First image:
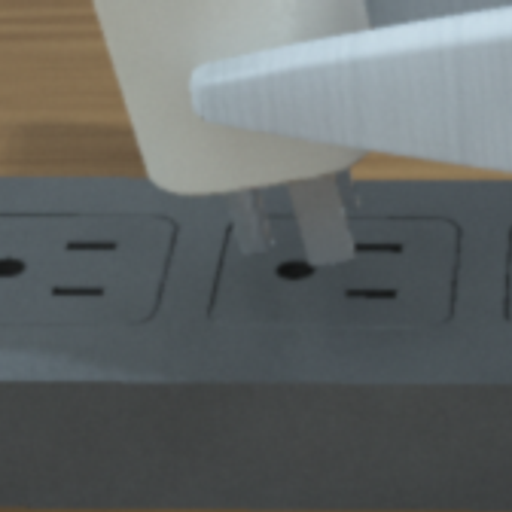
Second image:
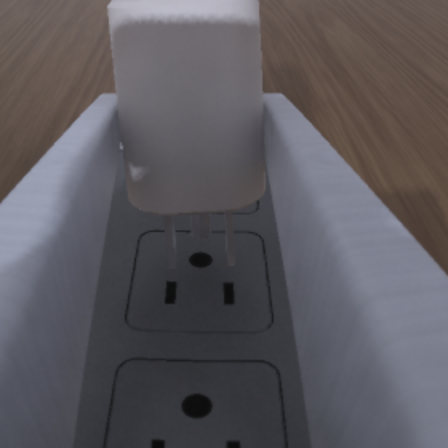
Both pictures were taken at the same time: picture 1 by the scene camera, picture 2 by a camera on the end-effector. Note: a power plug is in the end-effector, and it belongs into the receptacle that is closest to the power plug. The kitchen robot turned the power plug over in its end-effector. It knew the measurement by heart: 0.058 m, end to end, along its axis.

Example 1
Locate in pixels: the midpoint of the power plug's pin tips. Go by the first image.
(299, 241)

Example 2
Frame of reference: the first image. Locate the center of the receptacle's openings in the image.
(337, 270)

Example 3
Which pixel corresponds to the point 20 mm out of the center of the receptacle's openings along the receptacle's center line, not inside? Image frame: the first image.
(329, 140)

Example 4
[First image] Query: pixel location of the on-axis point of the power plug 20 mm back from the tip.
(264, 116)

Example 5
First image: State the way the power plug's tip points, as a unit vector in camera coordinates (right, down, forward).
[0.16, 0.72, 0.67]

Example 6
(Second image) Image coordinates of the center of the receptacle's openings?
(200, 277)

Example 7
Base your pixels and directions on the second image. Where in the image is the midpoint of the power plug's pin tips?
(201, 248)

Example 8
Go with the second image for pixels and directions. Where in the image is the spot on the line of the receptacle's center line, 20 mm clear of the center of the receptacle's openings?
(201, 208)

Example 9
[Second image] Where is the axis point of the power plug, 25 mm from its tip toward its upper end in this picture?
(194, 147)

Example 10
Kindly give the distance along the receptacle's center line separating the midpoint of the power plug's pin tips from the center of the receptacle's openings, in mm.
4.3 mm

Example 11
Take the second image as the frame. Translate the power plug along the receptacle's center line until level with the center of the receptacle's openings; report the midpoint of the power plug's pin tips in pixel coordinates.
(201, 262)

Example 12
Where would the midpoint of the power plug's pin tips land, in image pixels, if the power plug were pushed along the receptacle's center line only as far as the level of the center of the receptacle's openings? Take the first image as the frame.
(301, 269)

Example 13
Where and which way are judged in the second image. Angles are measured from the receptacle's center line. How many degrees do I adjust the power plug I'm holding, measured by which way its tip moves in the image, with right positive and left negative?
-4.2°

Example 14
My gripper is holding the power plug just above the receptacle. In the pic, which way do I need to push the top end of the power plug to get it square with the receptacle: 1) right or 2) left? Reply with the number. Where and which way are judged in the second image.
1

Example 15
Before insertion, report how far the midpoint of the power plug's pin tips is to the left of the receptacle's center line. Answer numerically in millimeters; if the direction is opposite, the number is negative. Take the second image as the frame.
-0.3

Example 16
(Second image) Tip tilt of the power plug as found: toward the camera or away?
As found, the tip is tilted 9.6° toward the camera.

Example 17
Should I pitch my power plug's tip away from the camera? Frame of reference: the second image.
Yes.

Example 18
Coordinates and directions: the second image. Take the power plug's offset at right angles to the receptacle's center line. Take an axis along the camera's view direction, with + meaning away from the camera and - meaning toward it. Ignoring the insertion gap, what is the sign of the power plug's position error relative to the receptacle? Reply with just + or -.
+

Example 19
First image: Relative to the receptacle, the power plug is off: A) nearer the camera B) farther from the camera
B
